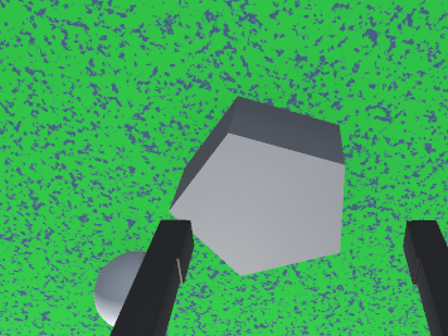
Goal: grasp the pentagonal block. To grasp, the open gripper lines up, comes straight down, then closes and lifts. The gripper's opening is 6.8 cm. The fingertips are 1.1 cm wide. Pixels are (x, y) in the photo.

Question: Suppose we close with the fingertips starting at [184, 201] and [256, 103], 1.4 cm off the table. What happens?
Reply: It's held firmly, and lifts cleanly.
